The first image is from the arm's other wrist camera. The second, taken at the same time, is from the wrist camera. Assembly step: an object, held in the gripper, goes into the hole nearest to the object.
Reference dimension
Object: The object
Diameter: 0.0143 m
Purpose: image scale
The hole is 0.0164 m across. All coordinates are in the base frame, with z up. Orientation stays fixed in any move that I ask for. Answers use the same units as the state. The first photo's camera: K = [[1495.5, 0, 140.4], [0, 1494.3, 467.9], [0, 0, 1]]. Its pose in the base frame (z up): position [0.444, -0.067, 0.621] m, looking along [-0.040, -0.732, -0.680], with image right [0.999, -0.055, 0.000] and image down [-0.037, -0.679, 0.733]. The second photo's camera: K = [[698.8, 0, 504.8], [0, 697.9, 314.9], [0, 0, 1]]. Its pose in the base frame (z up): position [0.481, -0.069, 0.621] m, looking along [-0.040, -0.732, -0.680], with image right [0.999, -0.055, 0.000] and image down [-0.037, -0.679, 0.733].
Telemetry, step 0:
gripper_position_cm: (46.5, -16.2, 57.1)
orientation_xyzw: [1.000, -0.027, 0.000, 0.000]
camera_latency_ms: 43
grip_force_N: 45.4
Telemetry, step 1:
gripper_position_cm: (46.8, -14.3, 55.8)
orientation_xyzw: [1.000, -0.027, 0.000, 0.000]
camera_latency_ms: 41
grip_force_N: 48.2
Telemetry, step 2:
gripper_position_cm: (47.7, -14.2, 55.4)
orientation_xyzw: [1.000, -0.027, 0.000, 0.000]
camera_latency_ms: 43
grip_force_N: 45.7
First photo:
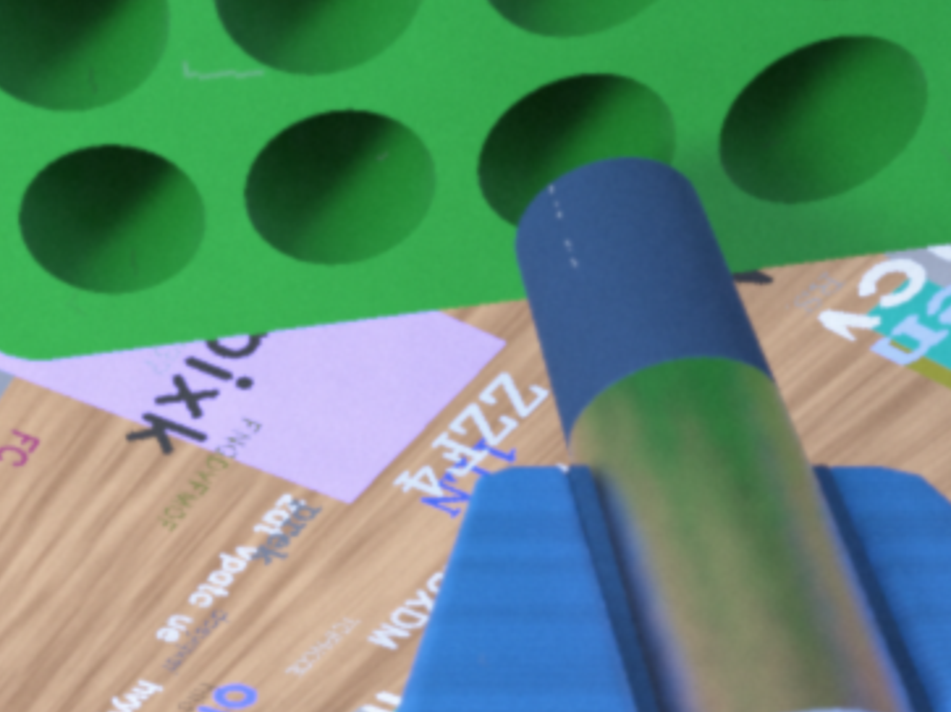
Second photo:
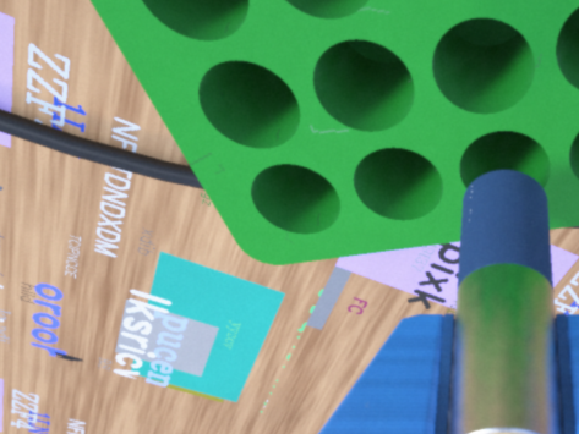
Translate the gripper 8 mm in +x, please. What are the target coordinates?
(48.5, -14.2, 55.4)
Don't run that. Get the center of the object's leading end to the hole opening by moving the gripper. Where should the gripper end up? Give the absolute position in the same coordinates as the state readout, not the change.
(47.7, -14.3, 54.3)
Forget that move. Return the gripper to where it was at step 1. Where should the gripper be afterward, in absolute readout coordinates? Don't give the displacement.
(46.8, -14.3, 55.8)
